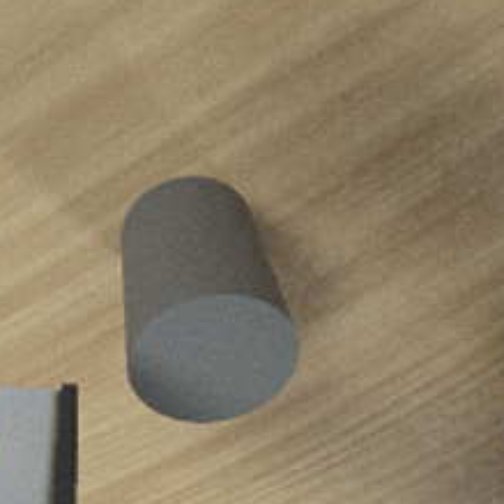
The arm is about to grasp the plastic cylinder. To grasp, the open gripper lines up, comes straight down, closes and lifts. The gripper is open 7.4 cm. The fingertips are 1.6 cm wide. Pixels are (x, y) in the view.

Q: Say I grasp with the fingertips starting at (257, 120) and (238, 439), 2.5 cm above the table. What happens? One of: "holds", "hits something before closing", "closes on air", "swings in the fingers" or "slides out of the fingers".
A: holds
